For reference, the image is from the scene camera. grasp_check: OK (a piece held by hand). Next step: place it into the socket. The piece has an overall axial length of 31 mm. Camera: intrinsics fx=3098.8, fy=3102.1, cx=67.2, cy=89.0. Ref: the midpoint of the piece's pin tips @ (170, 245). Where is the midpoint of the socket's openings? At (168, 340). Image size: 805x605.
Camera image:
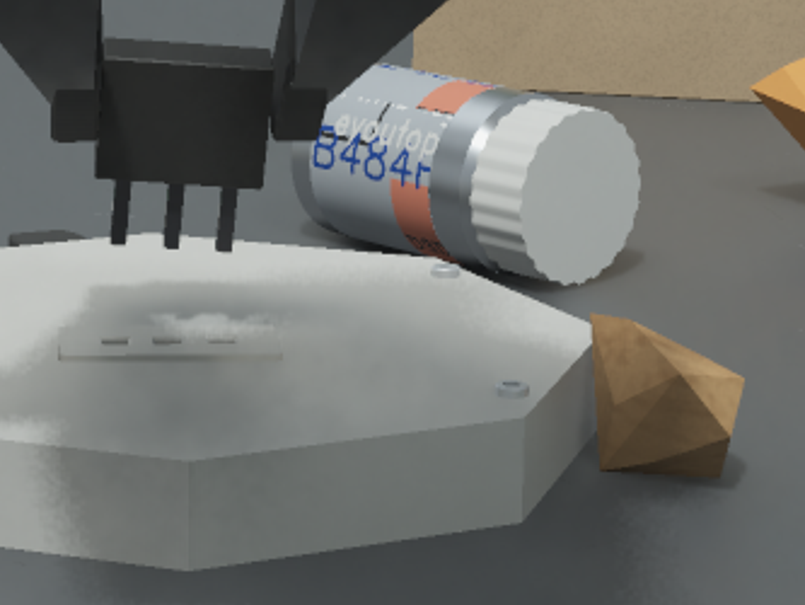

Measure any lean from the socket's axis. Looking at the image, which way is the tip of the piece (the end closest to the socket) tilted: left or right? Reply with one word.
left
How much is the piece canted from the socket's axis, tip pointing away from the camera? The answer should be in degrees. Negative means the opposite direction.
10
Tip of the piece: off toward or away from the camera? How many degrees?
Away, 10°
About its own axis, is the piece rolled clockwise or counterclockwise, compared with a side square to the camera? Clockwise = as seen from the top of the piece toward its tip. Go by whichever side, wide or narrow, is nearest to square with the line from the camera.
counterclockwise
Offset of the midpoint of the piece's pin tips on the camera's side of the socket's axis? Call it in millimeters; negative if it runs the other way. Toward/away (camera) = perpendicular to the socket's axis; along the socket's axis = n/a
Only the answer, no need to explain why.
-6.6
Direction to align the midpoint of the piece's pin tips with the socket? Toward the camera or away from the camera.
toward
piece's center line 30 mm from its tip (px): (188, 59)
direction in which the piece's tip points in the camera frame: [-0.07, 0.93, 0.35]
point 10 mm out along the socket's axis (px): (168, 274)
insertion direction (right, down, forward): [0.00, 0.98, 0.18]
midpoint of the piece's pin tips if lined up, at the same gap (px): (169, 255)
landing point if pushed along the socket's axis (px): (170, 328)
